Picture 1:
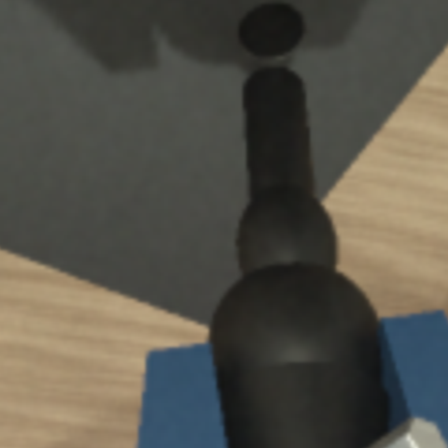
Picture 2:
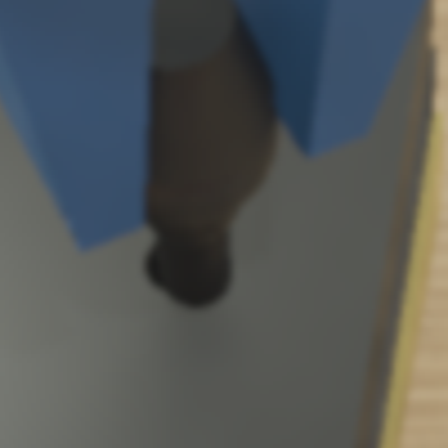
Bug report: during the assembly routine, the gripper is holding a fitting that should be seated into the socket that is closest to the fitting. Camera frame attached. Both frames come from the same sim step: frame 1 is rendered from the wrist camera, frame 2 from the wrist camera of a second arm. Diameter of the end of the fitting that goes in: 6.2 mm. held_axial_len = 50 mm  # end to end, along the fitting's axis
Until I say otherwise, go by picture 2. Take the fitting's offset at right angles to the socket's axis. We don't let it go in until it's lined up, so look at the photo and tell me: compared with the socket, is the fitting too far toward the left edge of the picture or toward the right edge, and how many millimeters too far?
Toward the right edge, 1 mm

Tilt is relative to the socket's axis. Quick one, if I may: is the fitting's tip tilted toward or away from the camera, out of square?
Away

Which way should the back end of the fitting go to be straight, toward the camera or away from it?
Away from the camera, by 13°.

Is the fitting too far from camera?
No
